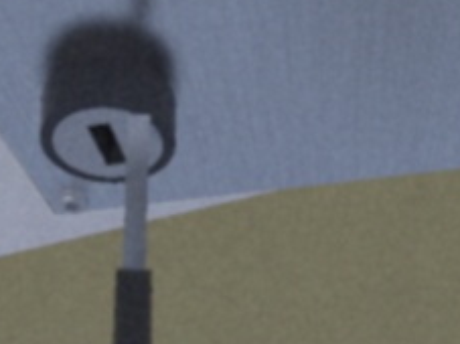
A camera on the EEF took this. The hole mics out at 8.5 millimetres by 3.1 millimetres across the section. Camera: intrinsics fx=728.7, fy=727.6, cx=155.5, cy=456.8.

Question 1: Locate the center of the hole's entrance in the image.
(107, 144)

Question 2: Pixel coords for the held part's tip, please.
(138, 121)

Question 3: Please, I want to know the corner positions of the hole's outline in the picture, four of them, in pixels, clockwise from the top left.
(85, 125), (109, 121), (128, 162), (106, 165)

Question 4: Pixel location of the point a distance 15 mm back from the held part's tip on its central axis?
(135, 227)

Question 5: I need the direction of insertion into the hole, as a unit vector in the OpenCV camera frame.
[0.02, -0.98, 0.20]

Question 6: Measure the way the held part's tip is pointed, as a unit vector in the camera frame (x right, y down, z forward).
[0.01, -0.94, 0.35]

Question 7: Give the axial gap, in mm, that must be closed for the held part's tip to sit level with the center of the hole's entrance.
1.9 mm

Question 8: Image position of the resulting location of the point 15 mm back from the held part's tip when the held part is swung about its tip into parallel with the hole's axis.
(135, 239)

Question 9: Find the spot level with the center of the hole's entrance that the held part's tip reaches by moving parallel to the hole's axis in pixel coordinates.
(138, 107)

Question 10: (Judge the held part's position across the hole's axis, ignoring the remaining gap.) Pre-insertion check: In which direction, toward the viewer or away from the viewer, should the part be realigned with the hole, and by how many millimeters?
Away from the viewer, 7.4 mm

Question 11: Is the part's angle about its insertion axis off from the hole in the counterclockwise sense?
No.

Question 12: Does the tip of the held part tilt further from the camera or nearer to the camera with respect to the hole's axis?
further

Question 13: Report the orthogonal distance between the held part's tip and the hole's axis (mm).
8.2 mm
